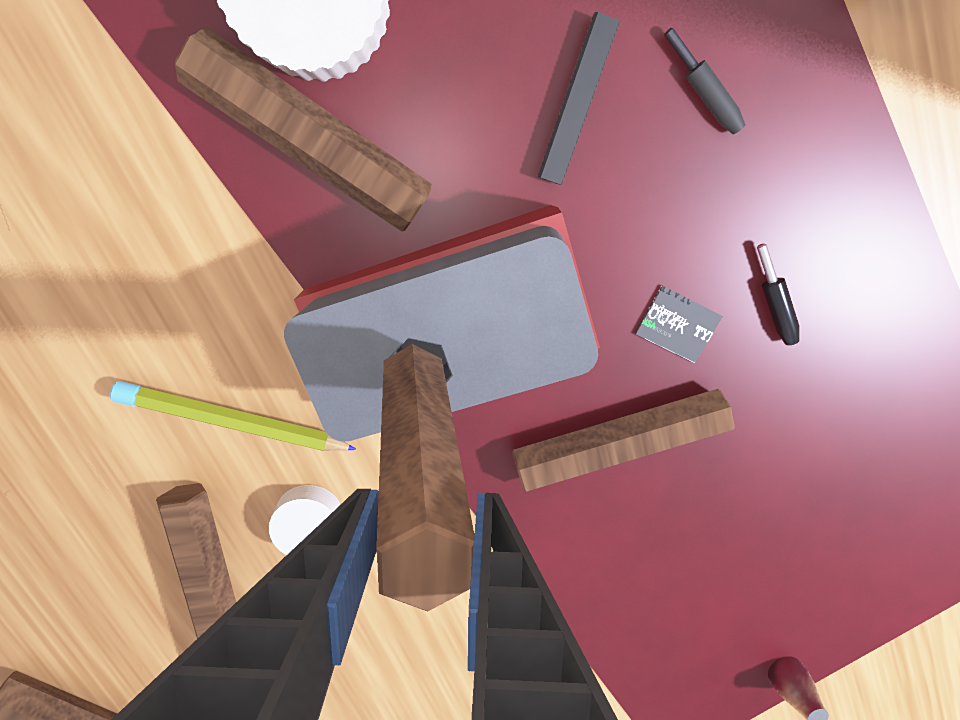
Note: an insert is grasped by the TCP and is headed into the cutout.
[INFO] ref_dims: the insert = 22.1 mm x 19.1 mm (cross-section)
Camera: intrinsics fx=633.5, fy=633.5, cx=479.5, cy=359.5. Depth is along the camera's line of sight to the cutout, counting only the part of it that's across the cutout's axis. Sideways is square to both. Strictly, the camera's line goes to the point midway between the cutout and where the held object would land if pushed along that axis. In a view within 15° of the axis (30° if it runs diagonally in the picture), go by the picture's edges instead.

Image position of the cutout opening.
(419, 368)

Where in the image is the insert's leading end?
(413, 373)

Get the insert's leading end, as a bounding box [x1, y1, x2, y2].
[386, 347, 438, 398]

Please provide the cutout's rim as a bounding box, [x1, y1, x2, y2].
[388, 339, 449, 397]

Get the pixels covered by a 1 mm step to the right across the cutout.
2.8

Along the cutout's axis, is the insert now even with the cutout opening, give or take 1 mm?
no

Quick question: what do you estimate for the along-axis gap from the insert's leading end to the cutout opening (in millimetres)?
10.2 mm

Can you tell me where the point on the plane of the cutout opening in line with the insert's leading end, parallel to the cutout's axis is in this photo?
(417, 363)

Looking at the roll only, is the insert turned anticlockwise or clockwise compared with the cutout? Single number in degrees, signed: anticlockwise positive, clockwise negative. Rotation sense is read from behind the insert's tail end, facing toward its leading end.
-19

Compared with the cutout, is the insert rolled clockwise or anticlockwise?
clockwise

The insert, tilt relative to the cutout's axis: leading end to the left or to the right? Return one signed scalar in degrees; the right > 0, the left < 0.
-10

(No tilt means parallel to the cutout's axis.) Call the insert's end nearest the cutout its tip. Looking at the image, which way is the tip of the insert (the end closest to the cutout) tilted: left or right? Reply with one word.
left

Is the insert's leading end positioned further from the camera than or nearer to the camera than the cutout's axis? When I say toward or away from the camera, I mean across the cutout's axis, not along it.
nearer

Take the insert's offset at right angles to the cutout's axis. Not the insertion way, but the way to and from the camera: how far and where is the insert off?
1.6 mm too close to the camera

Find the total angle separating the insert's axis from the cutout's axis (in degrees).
10°
